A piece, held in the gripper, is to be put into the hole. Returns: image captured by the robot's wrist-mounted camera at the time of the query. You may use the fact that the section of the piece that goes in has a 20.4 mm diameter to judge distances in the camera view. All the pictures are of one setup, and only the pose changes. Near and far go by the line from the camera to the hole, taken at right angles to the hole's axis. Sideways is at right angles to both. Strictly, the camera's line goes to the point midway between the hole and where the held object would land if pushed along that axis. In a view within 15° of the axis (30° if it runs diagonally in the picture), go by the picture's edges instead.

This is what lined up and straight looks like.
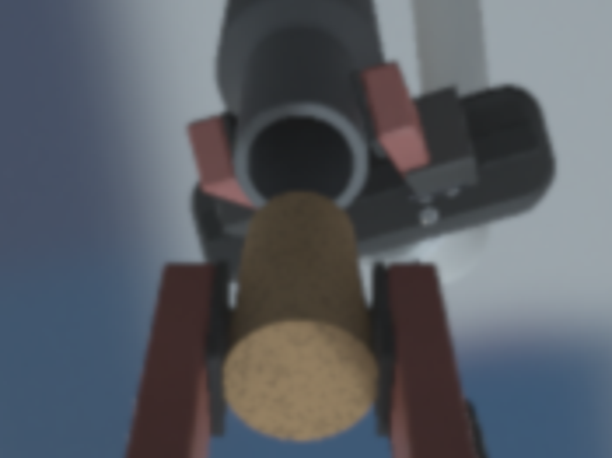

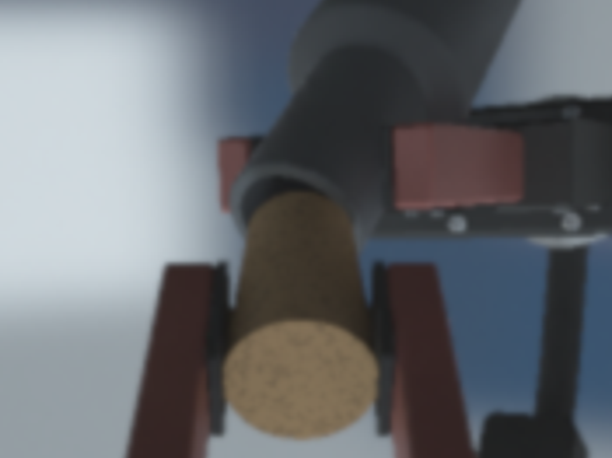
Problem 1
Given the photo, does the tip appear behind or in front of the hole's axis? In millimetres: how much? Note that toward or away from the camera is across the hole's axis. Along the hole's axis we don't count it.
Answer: In front, 4.1 mm
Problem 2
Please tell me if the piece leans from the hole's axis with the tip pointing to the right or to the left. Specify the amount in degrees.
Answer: Left, 15°
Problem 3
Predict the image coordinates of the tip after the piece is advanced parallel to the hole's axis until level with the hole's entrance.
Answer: [313, 216]

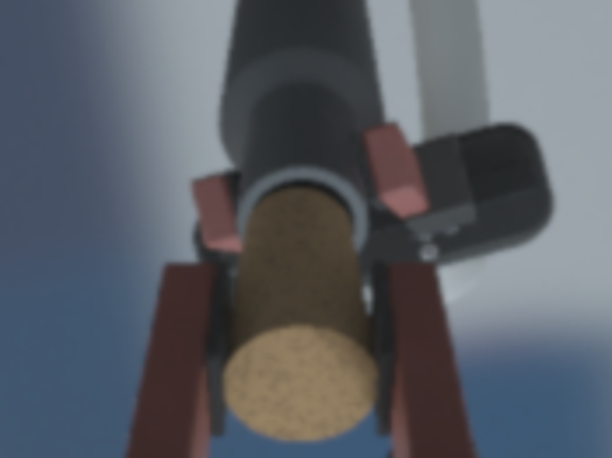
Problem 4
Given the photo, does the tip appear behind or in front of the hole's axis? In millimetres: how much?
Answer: In front, 11.9 mm
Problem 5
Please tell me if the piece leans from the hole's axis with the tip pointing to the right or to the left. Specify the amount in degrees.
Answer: Left, 1°
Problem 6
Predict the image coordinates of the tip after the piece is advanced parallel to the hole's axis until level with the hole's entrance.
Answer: [298, 171]

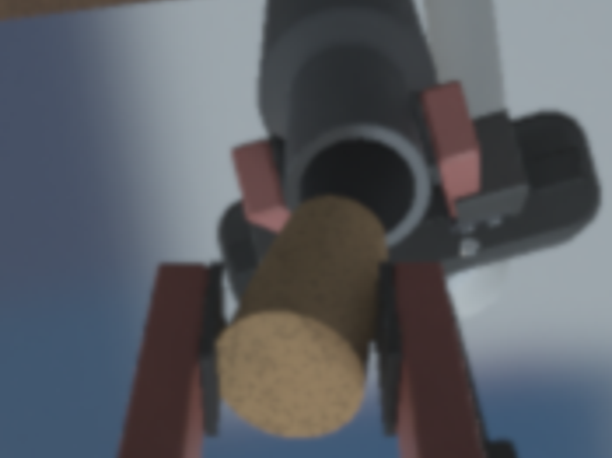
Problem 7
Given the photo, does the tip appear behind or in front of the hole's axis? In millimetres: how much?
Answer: Behind, 3.8 mm
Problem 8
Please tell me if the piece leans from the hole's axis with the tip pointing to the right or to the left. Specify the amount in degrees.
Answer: Right, 11°
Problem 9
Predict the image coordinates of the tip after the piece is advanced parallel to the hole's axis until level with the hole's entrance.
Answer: [332, 213]

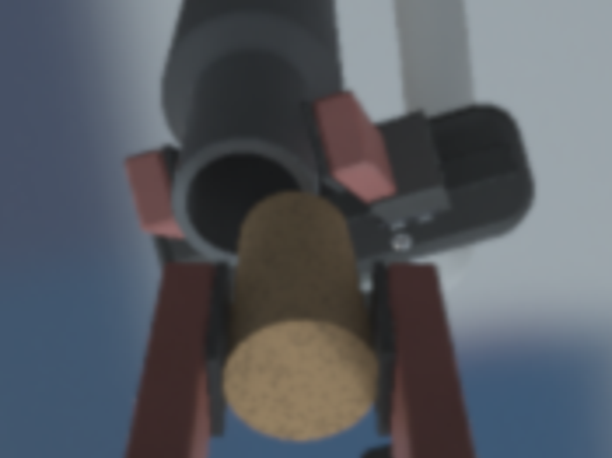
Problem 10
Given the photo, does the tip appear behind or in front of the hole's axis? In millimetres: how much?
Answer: Behind, 1.5 mm
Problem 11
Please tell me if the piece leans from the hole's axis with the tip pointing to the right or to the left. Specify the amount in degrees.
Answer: Left, 1°
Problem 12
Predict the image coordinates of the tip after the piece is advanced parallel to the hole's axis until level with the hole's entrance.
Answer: [294, 215]
